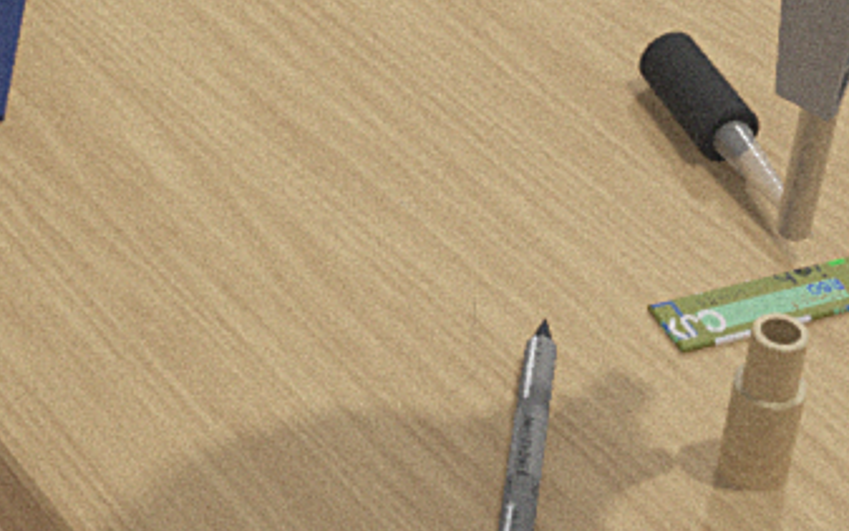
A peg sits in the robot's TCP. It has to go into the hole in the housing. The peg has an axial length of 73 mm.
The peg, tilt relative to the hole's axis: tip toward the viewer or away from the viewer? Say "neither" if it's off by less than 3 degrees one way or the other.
Away

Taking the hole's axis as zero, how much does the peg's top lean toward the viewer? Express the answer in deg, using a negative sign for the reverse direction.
11.7

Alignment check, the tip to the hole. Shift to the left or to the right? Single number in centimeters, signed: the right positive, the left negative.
0.20

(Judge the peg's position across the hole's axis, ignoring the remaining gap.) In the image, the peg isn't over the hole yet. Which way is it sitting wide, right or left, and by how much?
Left, 2.0 mm

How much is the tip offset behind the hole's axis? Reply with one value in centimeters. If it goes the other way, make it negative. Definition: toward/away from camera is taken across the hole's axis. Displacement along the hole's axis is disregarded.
-0.07

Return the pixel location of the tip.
x=793, y=227

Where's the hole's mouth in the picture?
x=780, y=331

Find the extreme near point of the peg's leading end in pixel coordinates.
x=790, y=240

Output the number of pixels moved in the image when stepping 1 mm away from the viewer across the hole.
2.7

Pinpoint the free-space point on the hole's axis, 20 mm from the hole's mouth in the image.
x=794, y=266

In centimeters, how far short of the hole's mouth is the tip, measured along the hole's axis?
3.19 cm

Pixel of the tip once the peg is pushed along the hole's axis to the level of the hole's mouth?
x=772, y=331

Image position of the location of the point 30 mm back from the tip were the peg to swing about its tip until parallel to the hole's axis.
x=814, y=123
